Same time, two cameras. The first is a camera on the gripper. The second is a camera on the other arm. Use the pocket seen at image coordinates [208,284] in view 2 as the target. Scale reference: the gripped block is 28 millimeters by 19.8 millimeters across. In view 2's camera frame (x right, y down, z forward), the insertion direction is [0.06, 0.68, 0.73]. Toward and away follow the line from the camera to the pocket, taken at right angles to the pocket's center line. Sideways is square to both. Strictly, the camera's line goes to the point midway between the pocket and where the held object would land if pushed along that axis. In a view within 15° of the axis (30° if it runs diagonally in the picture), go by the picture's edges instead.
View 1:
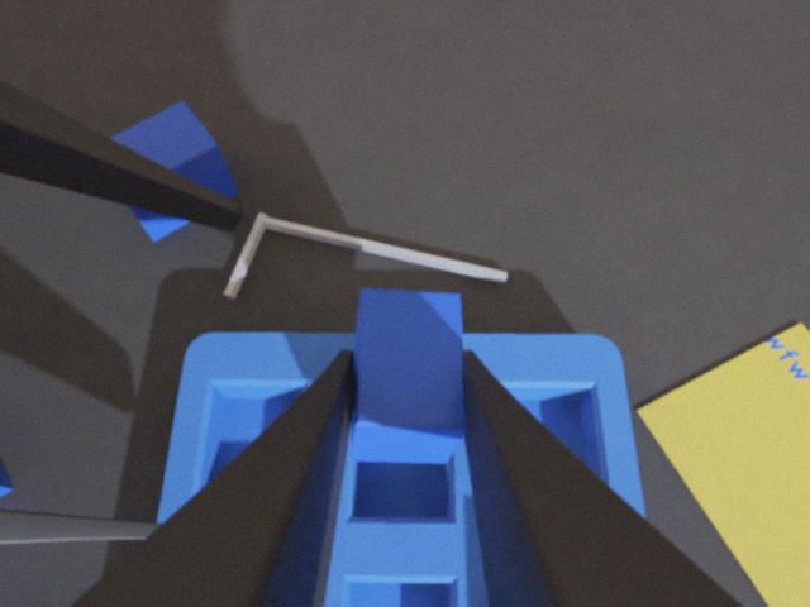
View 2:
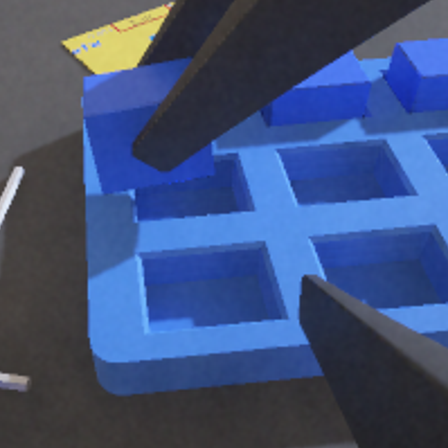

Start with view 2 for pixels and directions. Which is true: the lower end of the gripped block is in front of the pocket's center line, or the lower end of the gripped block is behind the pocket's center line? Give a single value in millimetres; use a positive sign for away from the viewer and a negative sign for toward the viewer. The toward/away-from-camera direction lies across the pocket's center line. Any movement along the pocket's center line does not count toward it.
+32.1
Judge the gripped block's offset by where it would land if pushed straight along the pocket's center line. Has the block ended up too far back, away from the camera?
Yes
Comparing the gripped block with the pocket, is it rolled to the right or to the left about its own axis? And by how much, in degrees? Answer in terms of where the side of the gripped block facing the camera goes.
0°
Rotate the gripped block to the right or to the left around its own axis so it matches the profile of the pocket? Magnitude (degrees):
0°
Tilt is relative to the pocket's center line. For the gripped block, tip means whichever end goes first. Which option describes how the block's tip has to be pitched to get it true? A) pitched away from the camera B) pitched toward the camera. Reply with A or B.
A
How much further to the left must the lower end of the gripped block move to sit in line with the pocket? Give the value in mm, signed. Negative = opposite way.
-12.9
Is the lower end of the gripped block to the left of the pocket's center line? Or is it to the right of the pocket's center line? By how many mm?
Left, 12.9 mm
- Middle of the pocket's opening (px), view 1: [250, 447]
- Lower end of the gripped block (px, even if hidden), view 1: [398, 399]
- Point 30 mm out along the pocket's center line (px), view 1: [211, 412]
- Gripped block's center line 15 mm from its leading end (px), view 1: [406, 370]
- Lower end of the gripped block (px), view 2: [155, 164]
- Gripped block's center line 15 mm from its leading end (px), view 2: [146, 113]
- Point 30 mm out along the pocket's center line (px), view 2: [213, 190]
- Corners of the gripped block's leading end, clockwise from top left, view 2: [102, 153], [201, 135], [212, 175], [105, 194]
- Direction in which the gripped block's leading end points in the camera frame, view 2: [0.16, 0.75, 0.65]
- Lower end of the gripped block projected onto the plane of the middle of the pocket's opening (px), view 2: [156, 190]
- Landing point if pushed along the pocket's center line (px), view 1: [399, 410]
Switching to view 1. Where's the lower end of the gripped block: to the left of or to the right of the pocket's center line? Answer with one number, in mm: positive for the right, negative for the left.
+33.4
